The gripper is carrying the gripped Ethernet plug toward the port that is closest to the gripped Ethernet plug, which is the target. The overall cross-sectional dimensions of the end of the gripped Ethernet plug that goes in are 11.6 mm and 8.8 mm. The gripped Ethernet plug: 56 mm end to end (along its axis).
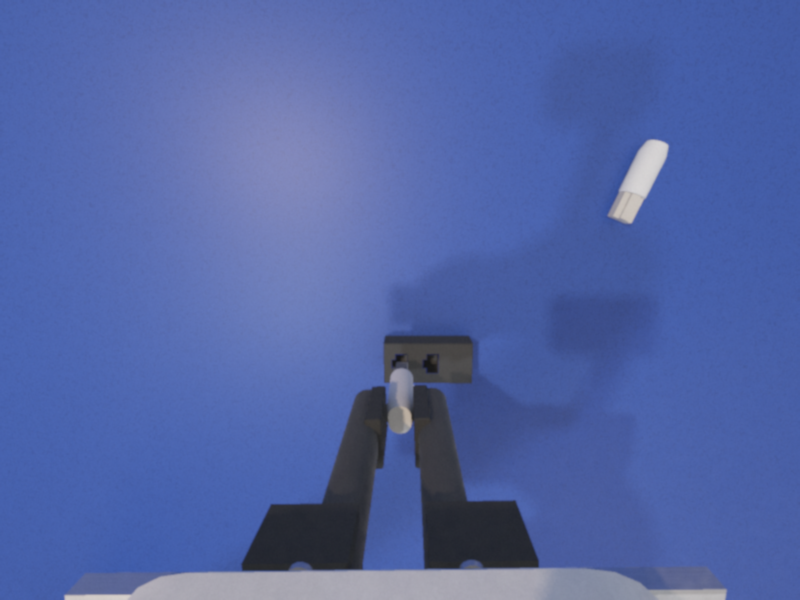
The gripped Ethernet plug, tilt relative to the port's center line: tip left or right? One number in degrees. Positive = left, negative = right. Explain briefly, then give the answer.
Tip at (402, 371)
50 mm back along its center line: (400, 413)
If it were straight, that would be at (400, 413)
The difference has a component of 0.4 px left
At about 2.2 px/mm, that's 0.4 / 2.2 = 0.2 mm
Its rear end leans asin(0.2 / 50) = 0° that way
Answer: 0
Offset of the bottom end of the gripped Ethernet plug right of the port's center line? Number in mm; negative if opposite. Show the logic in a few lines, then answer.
Tip at (402, 371), port at (401, 363)
Gap along the axis ≈ 12.0 mm
Pushed straight in, it lands at (402, 363)
Its miss has a component of 1.4 px right
Scale that way ≈ 1.62 px/mm
Offset = 1.4 / 1.62 = 0.9 mm
Answer: +0.9
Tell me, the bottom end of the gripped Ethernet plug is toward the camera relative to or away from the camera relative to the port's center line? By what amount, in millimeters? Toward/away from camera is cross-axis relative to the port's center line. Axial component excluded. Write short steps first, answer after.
Tip at (402, 371), port at (401, 363)
Gap along the axis ≈ 12.0 mm
Pushed straight in, it lands at (402, 363)
Its miss has a component of 0.2 px toward the camera
Scale that way ≈ 1.53 px/mm
Offset = 0.2 / 1.53 = 0.1 mm
Answer: Toward, 0.1 mm
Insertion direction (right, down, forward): [0.02, -0.20, 0.98]
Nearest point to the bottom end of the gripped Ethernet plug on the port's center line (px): (400, 371)
